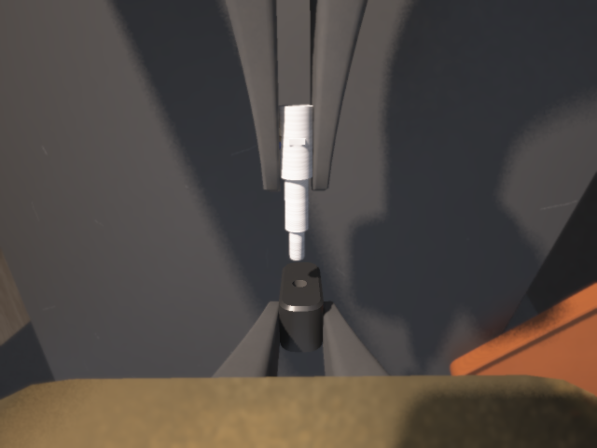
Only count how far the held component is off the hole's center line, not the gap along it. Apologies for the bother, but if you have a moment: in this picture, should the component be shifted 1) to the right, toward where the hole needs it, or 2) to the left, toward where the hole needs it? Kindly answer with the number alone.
1

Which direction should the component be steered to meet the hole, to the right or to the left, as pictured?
It should be steered to the right.

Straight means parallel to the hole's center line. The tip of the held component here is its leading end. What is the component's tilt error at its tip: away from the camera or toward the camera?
The tip is off by 3° away from the camera.

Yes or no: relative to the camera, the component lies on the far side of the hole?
No

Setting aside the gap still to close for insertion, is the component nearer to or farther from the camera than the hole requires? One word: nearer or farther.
nearer

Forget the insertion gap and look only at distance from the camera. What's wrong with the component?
Too close to the camera.
